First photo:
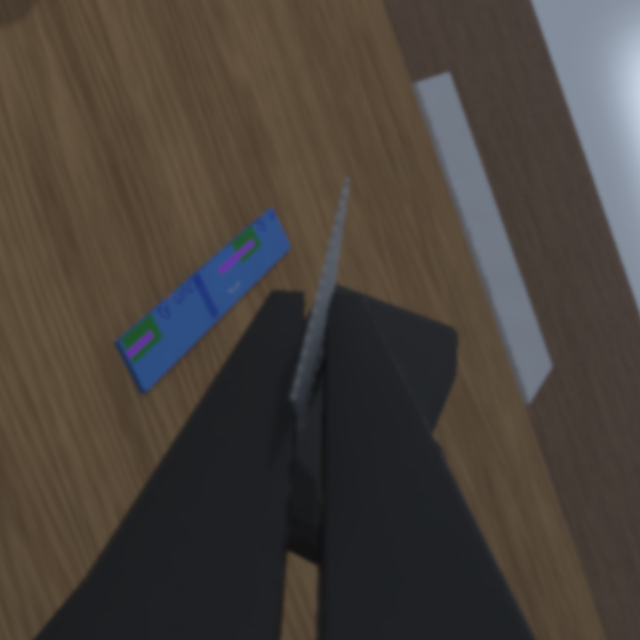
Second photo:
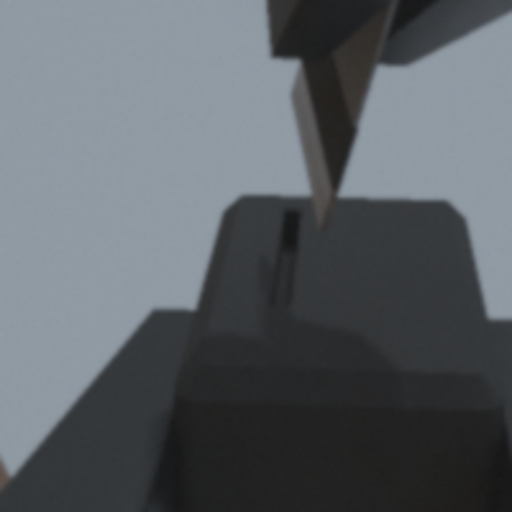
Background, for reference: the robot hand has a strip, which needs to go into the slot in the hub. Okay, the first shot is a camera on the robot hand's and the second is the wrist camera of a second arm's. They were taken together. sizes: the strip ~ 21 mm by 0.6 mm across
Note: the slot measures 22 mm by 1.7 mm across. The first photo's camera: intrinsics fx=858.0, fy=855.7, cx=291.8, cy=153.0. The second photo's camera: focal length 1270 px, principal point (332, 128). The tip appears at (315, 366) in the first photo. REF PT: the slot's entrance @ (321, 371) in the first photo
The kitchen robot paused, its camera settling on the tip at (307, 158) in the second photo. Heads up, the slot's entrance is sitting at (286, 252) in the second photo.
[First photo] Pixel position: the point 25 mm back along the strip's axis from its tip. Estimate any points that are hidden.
(317, 339)

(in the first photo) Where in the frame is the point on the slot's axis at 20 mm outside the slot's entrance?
(307, 312)

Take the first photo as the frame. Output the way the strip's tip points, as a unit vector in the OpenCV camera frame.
[0.01, 0.37, 0.93]

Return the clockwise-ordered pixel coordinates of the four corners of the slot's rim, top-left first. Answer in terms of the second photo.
(283, 208), (300, 209), (289, 304), (269, 303)

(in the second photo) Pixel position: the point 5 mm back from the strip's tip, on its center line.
(321, 110)

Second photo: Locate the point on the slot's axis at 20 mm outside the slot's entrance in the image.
(289, 40)

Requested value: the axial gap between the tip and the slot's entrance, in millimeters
10

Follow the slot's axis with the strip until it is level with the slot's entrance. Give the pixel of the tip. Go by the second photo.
(305, 268)

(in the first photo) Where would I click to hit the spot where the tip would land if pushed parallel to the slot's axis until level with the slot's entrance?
(322, 394)

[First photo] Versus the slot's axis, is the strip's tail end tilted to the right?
Yes

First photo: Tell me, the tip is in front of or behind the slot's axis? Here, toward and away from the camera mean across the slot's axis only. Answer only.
In front

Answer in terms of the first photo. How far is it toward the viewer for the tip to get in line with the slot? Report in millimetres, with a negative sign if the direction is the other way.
-4

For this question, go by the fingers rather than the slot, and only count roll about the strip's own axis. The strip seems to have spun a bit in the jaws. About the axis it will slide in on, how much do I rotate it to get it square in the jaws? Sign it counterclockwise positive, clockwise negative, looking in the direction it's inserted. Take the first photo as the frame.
11°

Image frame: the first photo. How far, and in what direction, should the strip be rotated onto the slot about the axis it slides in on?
11 degrees clockwise

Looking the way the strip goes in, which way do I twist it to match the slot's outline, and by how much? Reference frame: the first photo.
Clockwise, 11°

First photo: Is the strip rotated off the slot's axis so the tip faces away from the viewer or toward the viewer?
Away

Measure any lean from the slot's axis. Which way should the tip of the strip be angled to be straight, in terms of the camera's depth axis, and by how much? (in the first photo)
Toward the camera, 18°
